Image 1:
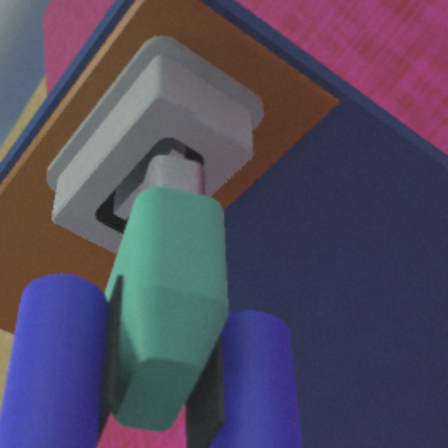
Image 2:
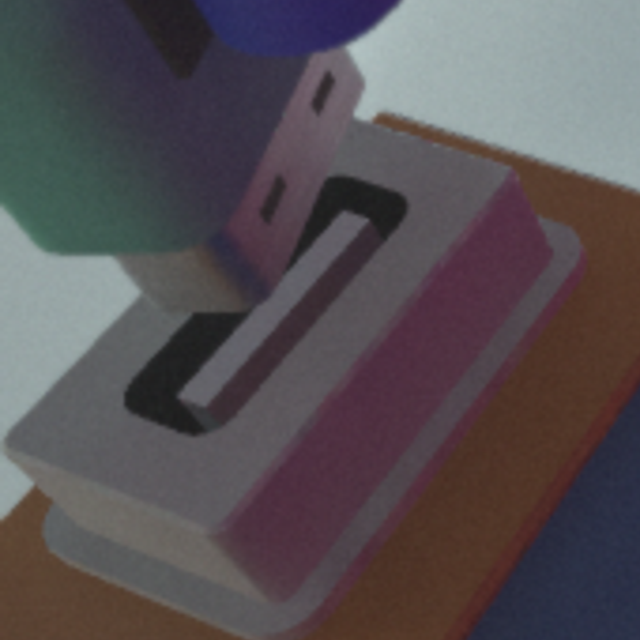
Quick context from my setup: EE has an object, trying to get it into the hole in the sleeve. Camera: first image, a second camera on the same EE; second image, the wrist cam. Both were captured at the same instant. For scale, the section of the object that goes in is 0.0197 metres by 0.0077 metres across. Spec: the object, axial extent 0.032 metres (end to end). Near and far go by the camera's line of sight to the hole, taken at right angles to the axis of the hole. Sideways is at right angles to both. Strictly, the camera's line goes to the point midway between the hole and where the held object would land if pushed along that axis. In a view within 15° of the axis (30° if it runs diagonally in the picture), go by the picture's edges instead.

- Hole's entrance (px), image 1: (147, 189)
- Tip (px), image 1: (161, 210)
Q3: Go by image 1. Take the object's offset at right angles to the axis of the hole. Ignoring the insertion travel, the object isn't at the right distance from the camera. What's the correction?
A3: Move it farther from the camera.
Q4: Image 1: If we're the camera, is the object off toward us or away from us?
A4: toward us
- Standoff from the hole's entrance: 0.0077 m
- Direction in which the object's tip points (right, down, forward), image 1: [0.04, -0.77, 0.64]
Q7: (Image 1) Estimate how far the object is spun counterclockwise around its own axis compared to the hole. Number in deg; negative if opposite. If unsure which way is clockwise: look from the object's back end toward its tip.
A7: 21.0
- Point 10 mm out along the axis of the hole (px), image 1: (145, 235)
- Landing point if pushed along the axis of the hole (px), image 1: (162, 175)
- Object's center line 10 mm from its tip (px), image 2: (197, 84)
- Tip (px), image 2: (265, 186)
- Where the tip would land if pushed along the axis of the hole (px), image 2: (311, 255)
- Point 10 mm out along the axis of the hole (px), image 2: (207, 206)
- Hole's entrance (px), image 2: (272, 297)
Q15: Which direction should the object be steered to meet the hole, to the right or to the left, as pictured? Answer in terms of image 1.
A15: It should be steered to the left.
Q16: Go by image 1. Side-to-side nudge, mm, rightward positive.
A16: -2.2 mm
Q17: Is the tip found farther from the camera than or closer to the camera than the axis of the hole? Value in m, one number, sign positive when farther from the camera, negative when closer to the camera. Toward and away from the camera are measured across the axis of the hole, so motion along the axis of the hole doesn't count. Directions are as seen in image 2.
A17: 0.0015
